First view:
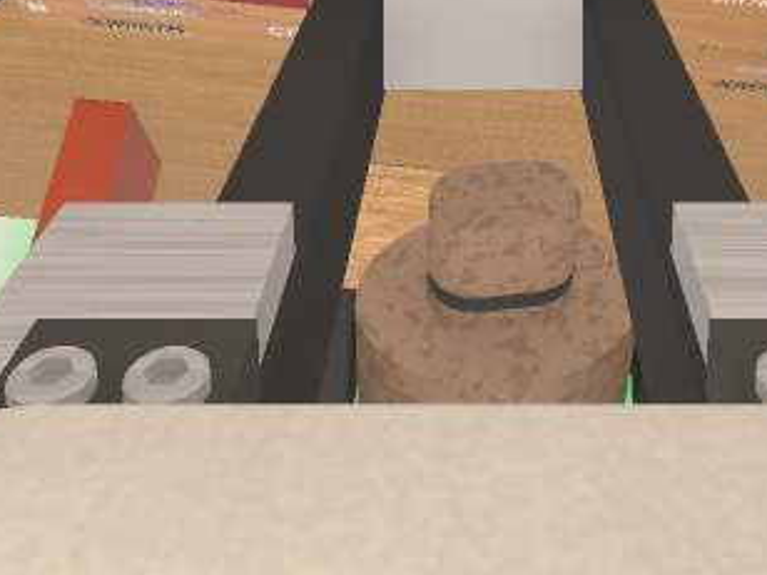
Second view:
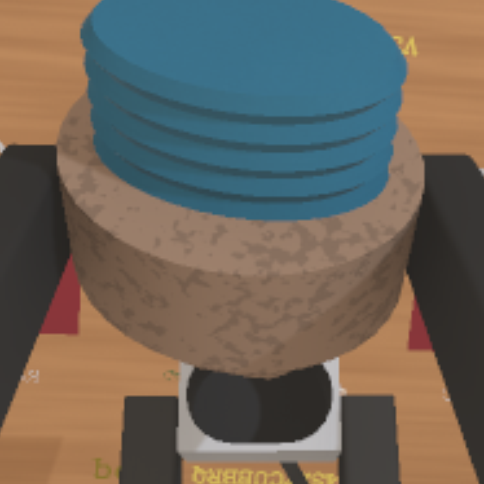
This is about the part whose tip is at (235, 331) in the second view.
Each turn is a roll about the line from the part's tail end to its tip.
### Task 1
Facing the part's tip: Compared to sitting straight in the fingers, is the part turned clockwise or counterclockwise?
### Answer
counterclockwise

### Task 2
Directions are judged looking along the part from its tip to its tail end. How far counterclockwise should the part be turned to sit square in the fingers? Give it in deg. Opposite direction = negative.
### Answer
-9.9

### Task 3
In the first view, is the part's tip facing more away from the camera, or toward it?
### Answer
toward

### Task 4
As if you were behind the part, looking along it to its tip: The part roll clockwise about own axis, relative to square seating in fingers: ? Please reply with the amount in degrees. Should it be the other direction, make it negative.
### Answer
9.9
